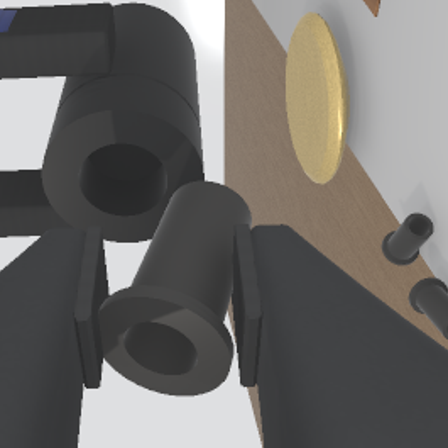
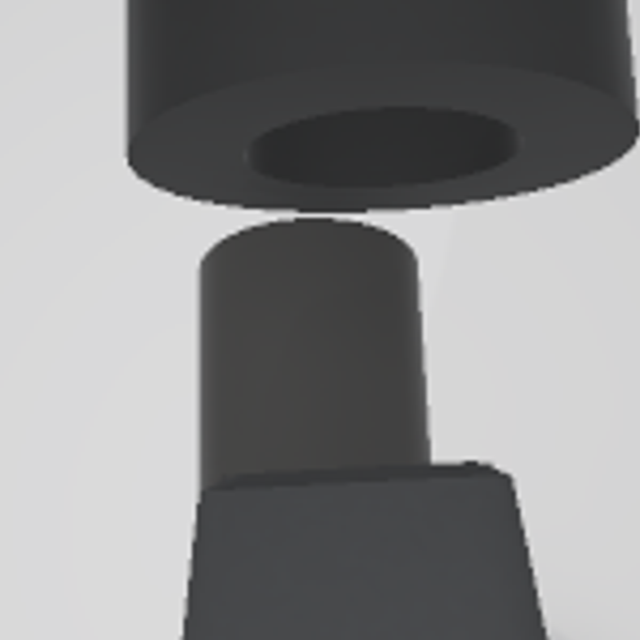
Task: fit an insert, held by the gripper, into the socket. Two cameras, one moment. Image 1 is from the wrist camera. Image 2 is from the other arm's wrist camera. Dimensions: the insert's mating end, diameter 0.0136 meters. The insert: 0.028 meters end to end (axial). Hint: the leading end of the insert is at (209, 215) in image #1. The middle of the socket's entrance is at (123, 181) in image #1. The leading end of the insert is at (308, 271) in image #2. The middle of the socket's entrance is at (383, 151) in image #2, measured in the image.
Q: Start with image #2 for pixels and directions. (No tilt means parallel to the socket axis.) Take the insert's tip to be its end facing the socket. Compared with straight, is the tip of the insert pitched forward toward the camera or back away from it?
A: The tip is pitched back away from the camera.
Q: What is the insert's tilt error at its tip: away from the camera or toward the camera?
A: The tip is off by 16° away from the camera.
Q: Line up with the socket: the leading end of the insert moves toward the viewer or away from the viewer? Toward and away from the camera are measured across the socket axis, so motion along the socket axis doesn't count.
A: Toward
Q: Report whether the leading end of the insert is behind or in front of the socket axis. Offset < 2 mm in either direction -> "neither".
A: Behind
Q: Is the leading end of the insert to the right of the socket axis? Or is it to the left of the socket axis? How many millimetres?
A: 4.5 mm left
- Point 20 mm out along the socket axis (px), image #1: (114, 267)
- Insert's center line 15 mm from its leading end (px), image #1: (185, 280)
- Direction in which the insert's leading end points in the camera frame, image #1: [0.28, -0.59, 0.76]
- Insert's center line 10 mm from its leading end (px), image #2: (313, 422)
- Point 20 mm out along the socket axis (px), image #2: (404, 541)
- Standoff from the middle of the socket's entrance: 3.4 mm
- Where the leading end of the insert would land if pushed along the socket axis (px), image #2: (306, 218)
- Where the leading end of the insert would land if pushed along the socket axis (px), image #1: (208, 202)
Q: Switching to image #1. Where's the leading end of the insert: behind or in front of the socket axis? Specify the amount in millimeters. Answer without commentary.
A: 4.3 mm behind
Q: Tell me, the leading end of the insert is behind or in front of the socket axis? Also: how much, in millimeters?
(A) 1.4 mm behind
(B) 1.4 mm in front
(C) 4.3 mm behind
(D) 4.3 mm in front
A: C
